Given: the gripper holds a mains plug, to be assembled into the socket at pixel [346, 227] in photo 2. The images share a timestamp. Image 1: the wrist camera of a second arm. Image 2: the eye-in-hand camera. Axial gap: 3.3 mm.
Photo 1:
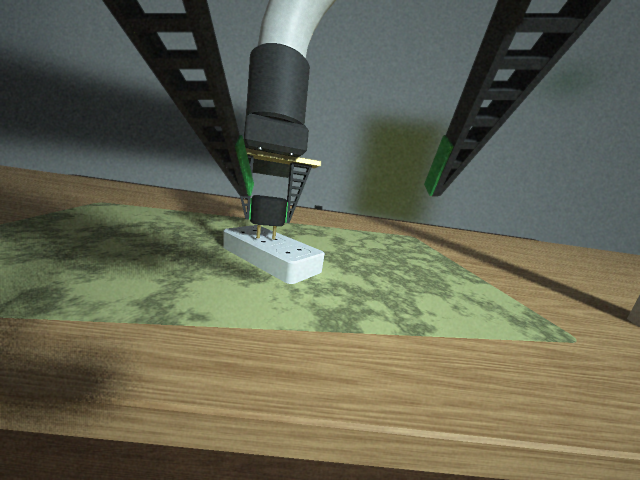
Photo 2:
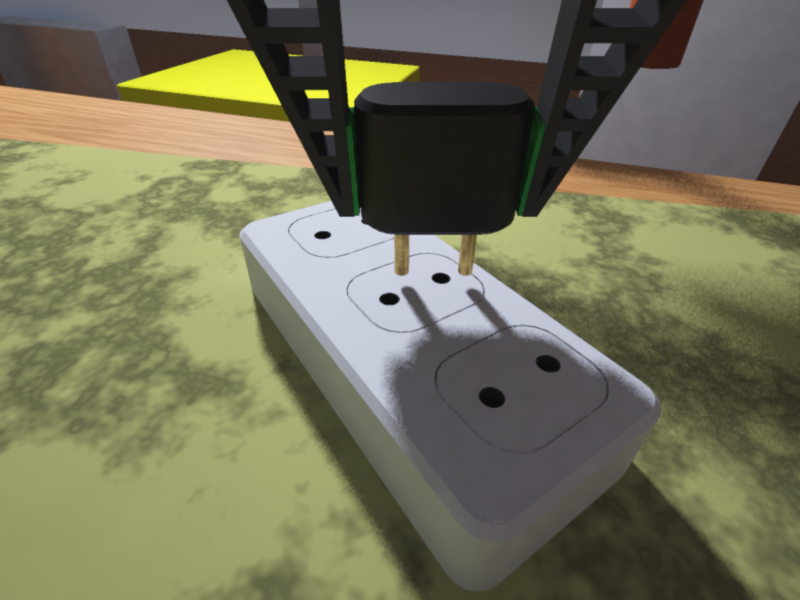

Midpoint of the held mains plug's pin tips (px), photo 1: (265, 238)
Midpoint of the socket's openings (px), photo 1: (293, 251)
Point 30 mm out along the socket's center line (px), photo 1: (296, 226)
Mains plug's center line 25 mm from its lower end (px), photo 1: (267, 218)
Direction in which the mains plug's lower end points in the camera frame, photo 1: [-0.15, 0.95, 0.27]
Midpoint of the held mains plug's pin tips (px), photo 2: (433, 272)
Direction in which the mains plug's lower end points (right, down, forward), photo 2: [0.00, 0.77, 0.64]
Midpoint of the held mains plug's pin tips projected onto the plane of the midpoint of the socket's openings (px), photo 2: (432, 281)
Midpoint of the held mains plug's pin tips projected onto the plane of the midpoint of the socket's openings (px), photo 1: (265, 241)
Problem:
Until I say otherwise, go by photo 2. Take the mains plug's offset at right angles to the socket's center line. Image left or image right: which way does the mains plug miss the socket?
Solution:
Image right
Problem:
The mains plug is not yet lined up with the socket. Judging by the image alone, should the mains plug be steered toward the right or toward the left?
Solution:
Toward the left
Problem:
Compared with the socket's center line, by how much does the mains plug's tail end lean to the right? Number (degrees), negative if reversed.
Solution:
-1.3
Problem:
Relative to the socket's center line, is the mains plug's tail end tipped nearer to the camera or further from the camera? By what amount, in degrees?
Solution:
1.3 degrees nearer
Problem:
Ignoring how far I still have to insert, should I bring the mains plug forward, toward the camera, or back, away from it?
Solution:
I should bring it back.
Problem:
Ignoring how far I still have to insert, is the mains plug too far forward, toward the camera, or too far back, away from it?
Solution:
It's too far forward.
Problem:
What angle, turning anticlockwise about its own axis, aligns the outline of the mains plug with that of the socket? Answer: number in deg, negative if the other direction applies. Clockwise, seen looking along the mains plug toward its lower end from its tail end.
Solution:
34.3
